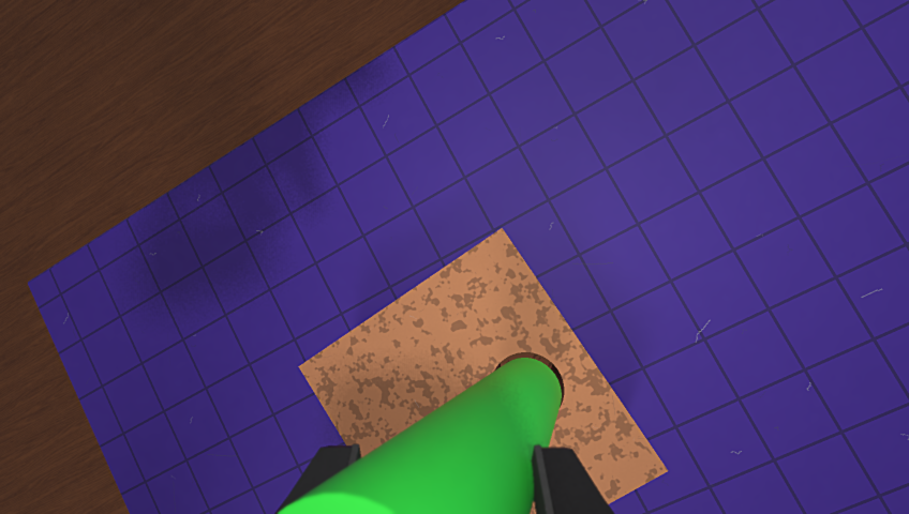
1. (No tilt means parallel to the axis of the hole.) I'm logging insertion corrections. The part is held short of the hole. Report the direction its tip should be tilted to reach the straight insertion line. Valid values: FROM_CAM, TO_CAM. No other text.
TO_CAM
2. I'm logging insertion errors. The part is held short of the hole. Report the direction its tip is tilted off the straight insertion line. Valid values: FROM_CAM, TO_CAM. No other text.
FROM_CAM
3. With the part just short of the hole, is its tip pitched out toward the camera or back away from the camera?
Back away from the camera
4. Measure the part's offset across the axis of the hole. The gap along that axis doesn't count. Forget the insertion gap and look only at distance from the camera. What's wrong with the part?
Too close to the camera.
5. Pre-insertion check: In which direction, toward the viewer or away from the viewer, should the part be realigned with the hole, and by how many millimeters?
Away from the viewer, 3 mm
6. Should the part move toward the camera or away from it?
away
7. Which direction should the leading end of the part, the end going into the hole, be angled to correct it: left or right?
left
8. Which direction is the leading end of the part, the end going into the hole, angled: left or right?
right
